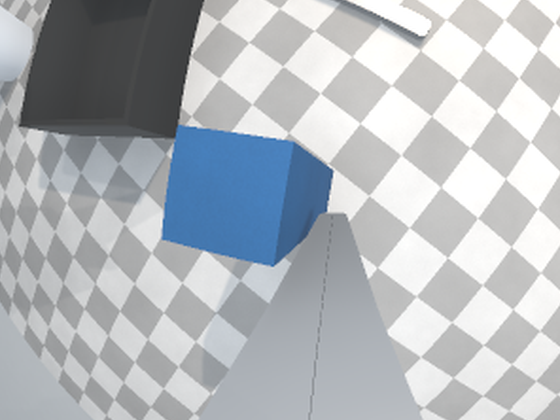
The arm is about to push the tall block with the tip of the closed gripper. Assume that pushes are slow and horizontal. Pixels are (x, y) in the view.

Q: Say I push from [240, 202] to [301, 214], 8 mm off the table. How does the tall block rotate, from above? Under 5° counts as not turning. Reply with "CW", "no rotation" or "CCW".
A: CCW
